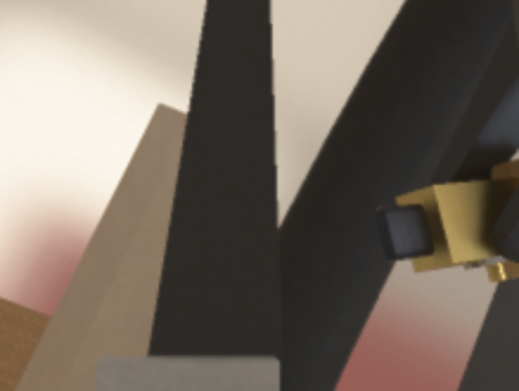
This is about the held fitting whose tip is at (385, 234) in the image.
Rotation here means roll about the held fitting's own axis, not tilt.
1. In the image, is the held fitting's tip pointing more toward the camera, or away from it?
Toward

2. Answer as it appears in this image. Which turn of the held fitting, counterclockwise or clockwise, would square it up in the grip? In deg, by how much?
Clockwise, 28°
